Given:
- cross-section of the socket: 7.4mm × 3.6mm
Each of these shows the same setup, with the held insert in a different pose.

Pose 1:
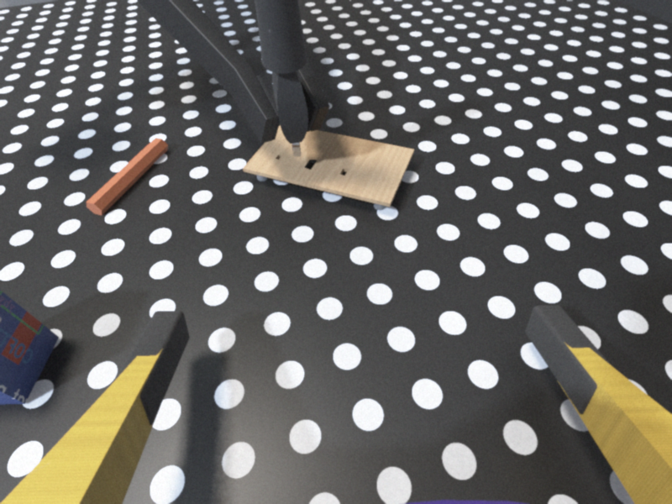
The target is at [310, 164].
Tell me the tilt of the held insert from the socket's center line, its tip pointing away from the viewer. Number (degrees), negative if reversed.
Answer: +7

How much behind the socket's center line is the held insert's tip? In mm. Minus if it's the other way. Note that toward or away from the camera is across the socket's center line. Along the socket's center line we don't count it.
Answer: 0

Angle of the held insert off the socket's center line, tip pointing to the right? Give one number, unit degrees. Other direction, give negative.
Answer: 0
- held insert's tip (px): [296, 151]

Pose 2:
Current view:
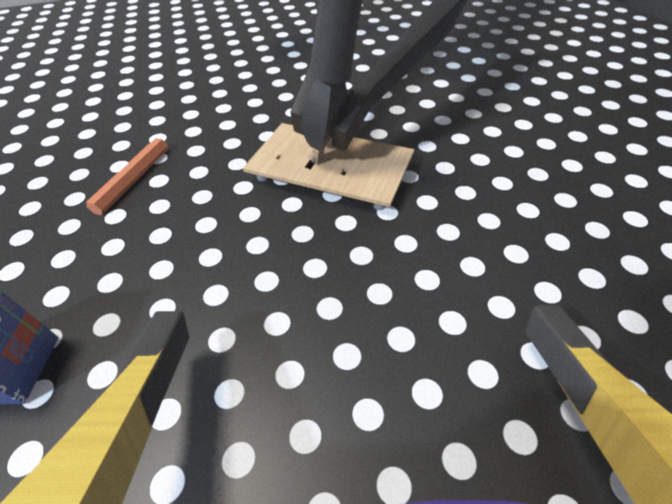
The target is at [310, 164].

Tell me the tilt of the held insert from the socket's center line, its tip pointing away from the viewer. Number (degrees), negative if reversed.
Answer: +5

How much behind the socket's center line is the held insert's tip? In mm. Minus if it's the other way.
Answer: +2

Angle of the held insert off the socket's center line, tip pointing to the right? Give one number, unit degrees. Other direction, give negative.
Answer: -11
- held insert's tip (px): [317, 158]

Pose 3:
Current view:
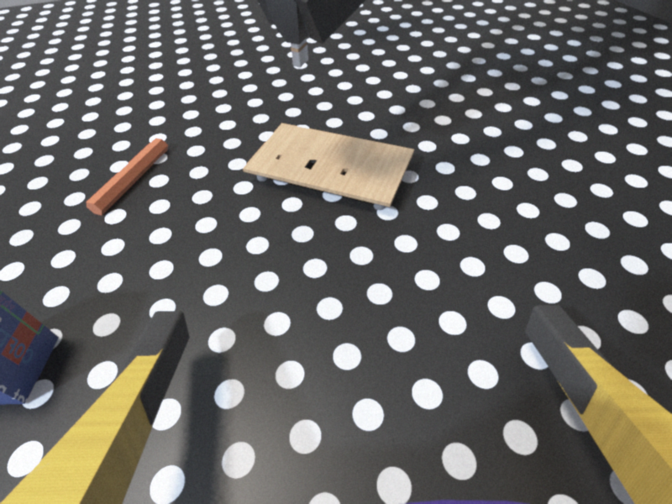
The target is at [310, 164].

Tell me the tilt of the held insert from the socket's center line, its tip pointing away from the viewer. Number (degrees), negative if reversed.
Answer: 0

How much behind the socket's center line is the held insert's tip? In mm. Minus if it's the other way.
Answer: 0

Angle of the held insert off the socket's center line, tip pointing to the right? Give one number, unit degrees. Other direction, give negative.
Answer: 0
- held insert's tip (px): [300, 63]

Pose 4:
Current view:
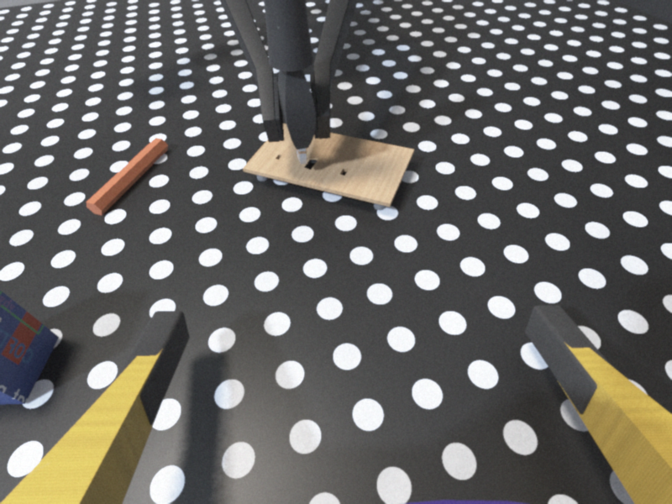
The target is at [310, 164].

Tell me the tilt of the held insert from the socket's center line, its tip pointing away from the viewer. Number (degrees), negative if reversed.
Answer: -1

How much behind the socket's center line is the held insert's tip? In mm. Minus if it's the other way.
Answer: -5

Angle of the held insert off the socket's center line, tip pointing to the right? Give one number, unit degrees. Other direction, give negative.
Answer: 0
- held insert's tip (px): [302, 159]

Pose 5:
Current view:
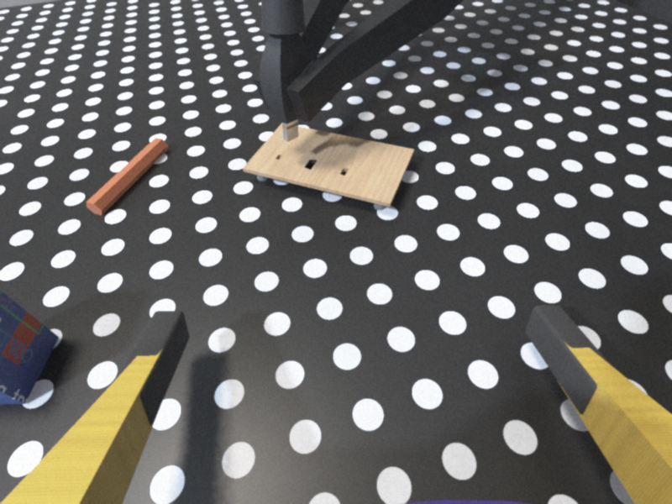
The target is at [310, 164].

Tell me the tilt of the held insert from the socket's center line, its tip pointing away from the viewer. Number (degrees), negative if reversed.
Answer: -9

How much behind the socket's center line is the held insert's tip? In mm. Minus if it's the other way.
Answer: +3

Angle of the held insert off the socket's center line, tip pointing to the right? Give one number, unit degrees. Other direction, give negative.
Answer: -4
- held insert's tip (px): [290, 138]

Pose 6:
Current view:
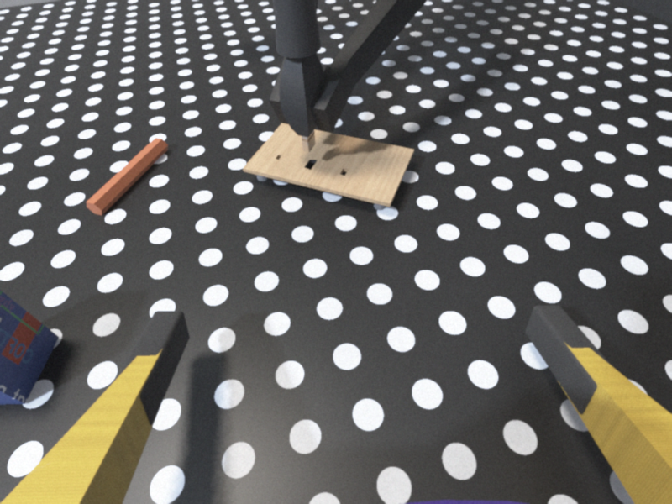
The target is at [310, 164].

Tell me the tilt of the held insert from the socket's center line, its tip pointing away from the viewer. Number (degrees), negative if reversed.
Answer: 0

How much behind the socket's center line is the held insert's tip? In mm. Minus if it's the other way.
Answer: 0

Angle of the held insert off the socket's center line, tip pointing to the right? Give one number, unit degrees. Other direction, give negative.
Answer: 0
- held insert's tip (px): [308, 147]

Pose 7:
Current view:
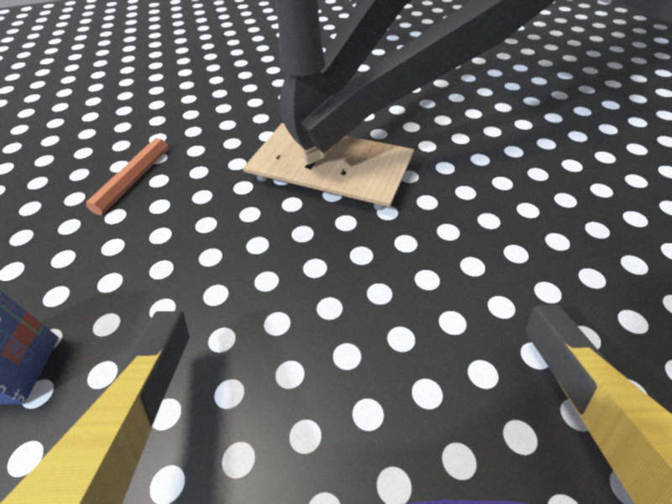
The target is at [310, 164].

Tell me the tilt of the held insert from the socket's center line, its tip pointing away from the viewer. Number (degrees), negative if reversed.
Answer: 0

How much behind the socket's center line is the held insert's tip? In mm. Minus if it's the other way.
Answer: -1

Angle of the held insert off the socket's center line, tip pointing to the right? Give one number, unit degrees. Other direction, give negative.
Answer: 0
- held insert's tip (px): [312, 160]

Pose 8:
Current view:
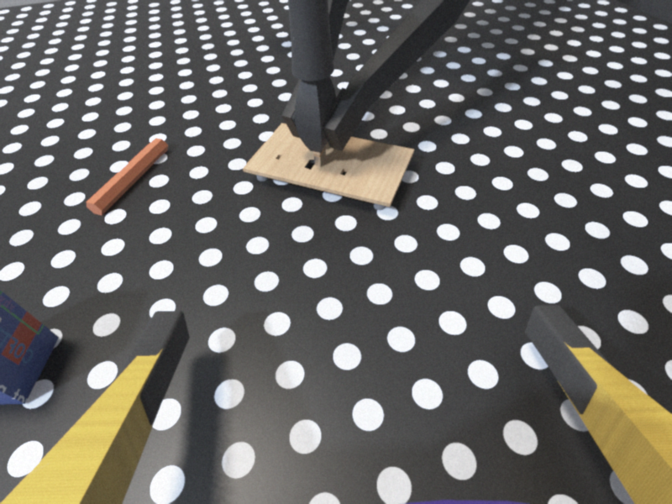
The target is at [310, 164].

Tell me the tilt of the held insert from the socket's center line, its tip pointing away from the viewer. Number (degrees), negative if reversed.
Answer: 0

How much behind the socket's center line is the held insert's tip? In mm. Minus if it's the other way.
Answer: +1

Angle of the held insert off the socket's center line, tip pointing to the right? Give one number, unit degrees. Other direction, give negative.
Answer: 0
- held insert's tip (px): [320, 162]
